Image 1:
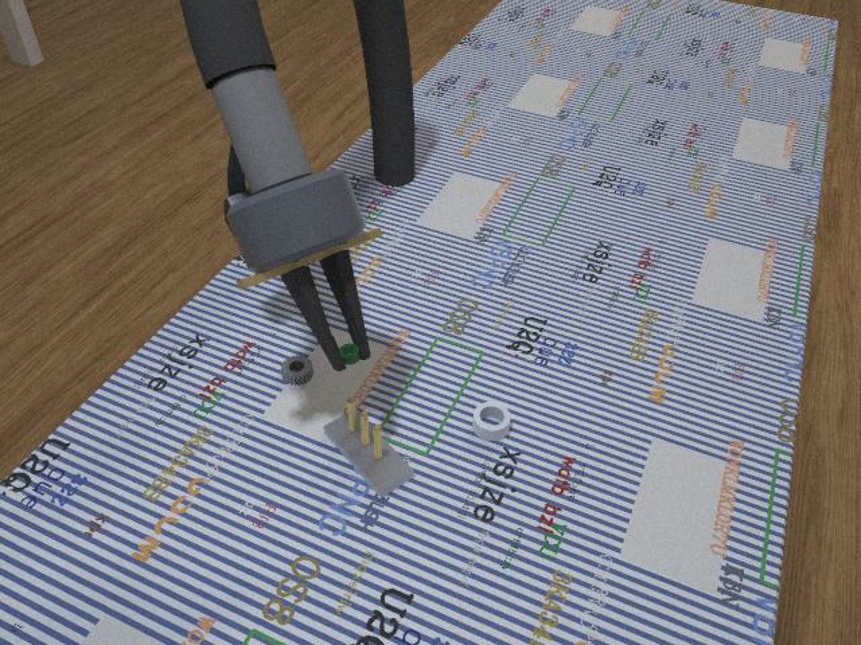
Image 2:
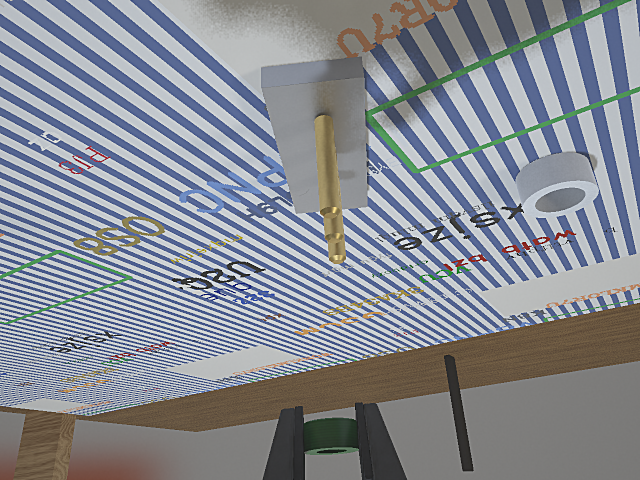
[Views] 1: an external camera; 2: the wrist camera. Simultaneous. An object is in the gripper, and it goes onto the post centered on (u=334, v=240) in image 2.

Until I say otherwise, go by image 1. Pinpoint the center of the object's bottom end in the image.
[349, 357]
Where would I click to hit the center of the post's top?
[363, 412]
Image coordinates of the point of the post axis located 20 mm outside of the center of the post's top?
[362, 394]
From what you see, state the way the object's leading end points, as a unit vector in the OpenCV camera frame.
[0.00, 0.74, 0.67]
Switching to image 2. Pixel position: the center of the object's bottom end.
[329, 422]
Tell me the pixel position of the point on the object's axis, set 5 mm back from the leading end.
[331, 442]
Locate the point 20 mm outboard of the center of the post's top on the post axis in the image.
[338, 299]
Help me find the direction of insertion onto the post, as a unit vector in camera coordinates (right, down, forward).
[-0.06, -0.89, 0.45]
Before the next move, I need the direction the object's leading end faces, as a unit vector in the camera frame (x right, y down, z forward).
[-0.05, -0.88, 0.48]
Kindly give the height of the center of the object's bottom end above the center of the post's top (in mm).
55.9 mm
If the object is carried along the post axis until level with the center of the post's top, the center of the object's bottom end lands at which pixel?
[318, 232]
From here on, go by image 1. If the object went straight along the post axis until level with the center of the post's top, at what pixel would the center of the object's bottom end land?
[353, 410]
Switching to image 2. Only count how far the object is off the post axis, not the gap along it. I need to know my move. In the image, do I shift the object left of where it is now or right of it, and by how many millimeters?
Right of it, 4.8 mm
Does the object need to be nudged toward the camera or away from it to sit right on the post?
Away from it
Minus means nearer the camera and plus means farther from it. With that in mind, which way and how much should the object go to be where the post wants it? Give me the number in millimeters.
+6.2 mm
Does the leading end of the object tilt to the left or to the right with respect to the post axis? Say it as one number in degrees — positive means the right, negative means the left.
0
